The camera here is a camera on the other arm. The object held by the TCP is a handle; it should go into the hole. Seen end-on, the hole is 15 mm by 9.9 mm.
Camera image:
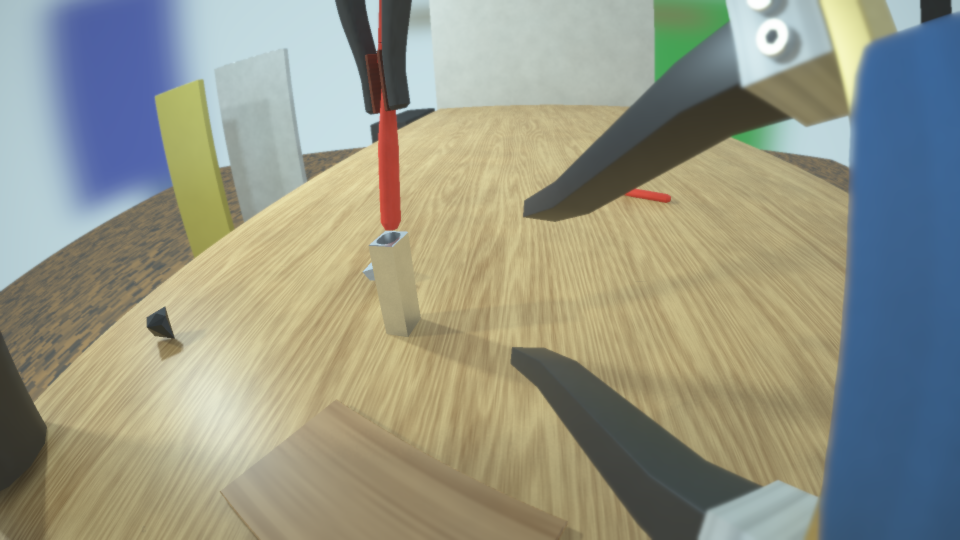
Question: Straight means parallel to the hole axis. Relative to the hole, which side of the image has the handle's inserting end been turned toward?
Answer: Left

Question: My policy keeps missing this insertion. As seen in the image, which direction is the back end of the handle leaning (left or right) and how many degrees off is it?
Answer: Right, 6 degrees

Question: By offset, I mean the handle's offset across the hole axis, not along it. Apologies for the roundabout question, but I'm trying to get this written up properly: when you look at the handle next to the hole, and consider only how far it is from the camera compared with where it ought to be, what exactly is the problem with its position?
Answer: It's too far from the camera

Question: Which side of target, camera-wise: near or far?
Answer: Far.

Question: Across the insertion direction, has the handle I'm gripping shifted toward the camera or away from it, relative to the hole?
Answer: It has shifted away from the camera.

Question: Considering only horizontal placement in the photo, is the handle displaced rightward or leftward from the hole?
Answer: It's displaced rightward.

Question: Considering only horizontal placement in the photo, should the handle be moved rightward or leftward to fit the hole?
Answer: It should be moved leftward.

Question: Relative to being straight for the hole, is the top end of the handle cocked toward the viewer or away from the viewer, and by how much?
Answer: Away from the viewer, 12°

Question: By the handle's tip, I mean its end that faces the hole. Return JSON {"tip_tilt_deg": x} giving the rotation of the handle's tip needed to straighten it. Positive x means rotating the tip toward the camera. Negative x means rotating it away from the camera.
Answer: {"tip_tilt_deg": -12}

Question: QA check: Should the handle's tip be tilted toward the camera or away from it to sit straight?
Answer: The tip should be tilted 12° away from the camera.
